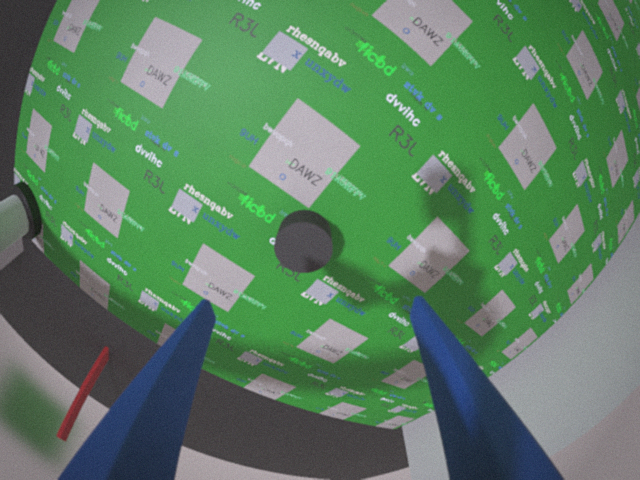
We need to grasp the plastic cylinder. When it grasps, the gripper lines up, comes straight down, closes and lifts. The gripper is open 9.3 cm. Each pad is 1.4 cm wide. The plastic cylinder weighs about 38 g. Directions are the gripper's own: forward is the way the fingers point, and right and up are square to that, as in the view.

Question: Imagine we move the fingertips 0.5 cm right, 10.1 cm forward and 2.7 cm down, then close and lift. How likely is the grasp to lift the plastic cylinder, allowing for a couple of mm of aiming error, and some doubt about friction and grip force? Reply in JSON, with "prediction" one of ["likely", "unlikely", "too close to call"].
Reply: {"prediction": "likely"}
